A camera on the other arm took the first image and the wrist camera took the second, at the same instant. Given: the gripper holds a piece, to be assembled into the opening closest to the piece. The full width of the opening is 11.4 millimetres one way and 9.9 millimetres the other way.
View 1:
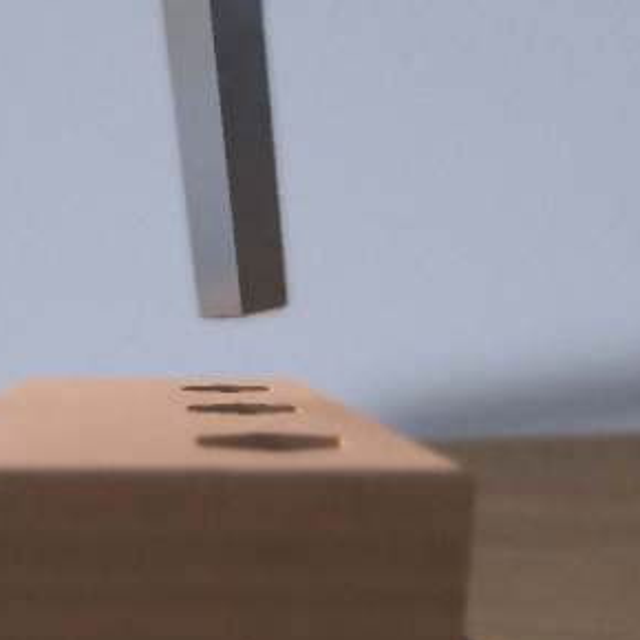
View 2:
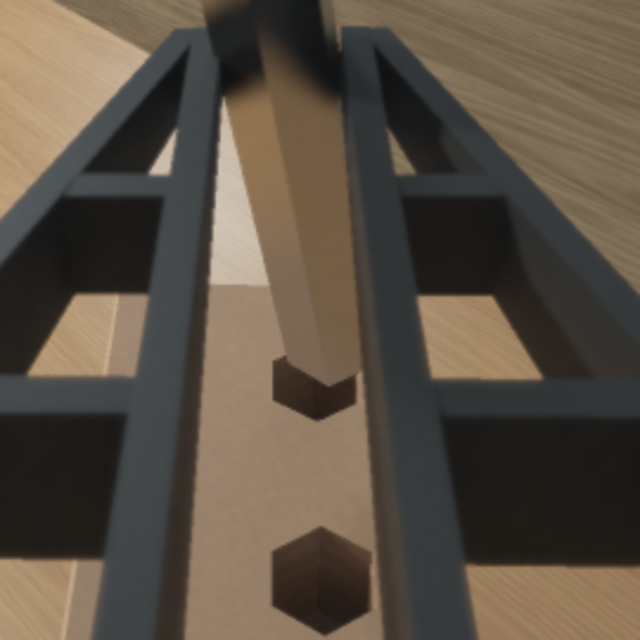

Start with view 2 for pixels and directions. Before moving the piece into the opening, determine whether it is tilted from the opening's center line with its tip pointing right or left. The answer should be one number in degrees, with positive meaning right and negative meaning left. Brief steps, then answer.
Tip at x=333, y=343
30 mm back along its center line: x=298, y=159
If it were straight, that would be at x=343, y=121
The difference has a component of 43.0 px left
At about 10.99 px/mm, that's 43.0 / 10.99 = 3.9 mm
Its tail end leans asin(3.9 / 30) = 7° that way, so its tip points right
Answer: 7
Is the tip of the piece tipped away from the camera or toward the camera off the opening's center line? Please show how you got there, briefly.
Tip at x=333, y=343
30 mm back along its center line: x=298, y=159
If it were straight, that would be at x=343, y=121
The difference has a component of 34.5 px toward the camera
At about 6.75 px/mm, that's 34.5 / 6.75 = 5.1 mm
Its tail end leans asin(5.1 / 30) = 10° that way, so its tip points away from the camera
Answer: away
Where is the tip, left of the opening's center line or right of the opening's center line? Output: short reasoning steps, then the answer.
Tip at x=333, y=343, opening at x=316, y=380
Gap along the axis ≈ 8.4 mm
Pushed straight in, it lands at x=330, y=395
Its miss has a component of 15.2 px right
Scale that way ≈ 8.91 px/mm
Offset = 15.2 / 8.91 = 1.7 mm
Answer: right
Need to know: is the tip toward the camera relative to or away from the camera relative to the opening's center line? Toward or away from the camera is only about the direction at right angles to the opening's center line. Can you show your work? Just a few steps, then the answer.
View 2: tip at x=333, y=343, opening at x=316, y=380
View 1: tip at x=244, y=309, opening at x=226, y=388
Let g be the gap along the axis, d the offset away from view 2's camera, and s the offset to the right in view 2
s ≈ 1.7 mm
In view 2 it looks 4.0 mm out along the axis: 0.65 g + 0.76 d - 0.01 s = 4.0
In view 1 it looks 8.2 mm out along the axis: 1.0 g + 0.07 d = 8.2
Solving: g = 8.3 mm, d = -1.8 mm
Answer: toward
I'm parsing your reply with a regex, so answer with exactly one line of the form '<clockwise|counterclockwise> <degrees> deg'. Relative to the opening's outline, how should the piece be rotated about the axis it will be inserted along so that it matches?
counterclockwise 7 deg
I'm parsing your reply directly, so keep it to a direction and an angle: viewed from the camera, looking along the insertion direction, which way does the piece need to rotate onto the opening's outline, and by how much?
counterclockwise 7°
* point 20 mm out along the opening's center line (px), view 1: x=230, y=193
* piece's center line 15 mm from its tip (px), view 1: x=228, y=156
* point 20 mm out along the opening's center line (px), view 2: x=320, y=251
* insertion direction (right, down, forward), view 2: [0.02, 0.82, 0.57]
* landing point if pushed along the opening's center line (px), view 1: x=242, y=390
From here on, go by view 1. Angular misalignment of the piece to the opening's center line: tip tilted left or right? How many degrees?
right, 7°
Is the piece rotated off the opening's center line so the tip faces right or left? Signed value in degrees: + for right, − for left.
7
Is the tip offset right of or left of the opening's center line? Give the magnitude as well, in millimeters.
right, 1.7 mm
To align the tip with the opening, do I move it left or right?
left
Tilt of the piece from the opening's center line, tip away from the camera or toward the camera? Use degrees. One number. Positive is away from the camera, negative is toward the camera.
10
